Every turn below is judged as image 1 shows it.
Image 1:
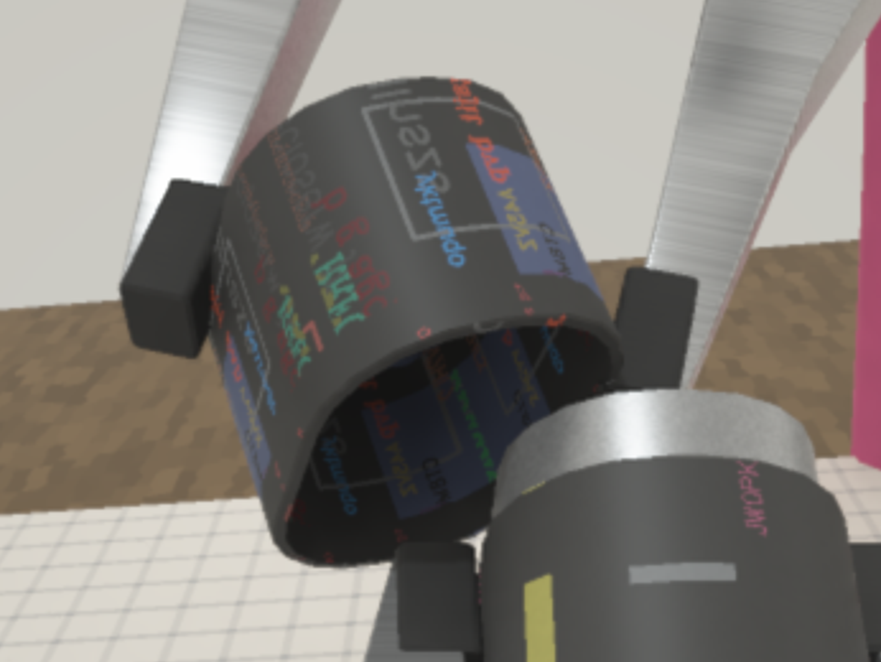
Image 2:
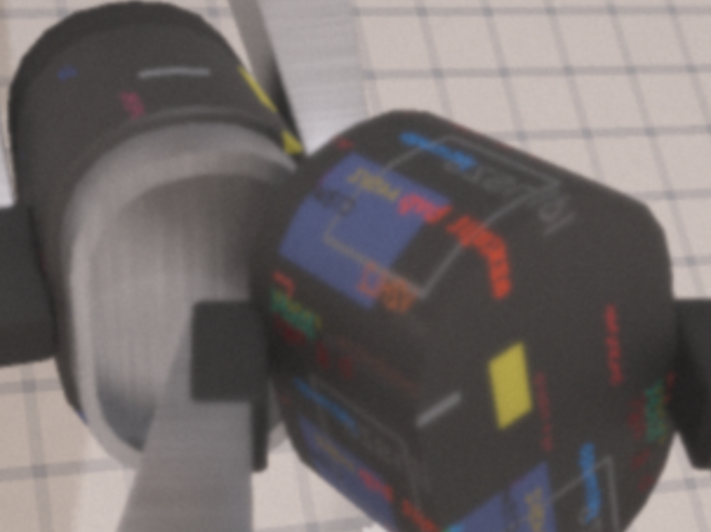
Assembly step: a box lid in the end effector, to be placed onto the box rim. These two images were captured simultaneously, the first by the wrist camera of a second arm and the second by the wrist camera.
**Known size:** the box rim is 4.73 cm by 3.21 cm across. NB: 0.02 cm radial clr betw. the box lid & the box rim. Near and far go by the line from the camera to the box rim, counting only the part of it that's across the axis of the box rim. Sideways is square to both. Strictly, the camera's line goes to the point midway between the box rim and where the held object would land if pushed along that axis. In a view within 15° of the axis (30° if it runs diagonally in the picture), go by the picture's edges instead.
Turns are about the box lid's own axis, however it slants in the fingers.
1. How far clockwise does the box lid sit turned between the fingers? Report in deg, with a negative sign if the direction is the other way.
16
